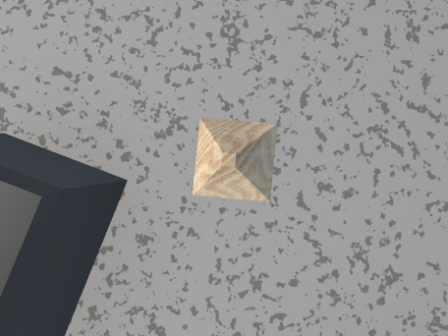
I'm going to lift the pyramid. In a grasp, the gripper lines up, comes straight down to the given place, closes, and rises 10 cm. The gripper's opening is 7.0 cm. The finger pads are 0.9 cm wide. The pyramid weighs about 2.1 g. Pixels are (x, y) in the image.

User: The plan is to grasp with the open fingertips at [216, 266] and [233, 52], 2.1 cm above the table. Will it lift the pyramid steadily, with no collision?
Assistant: No
